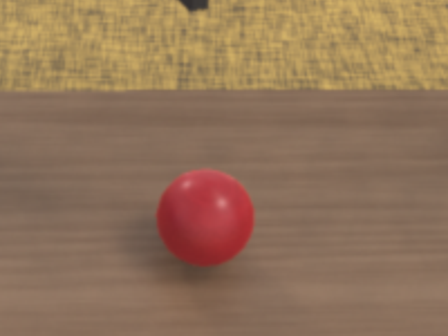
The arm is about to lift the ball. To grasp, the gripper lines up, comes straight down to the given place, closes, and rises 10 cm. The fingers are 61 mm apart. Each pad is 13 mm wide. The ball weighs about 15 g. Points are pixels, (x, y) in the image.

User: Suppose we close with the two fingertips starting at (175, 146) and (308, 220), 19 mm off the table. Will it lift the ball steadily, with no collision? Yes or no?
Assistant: No
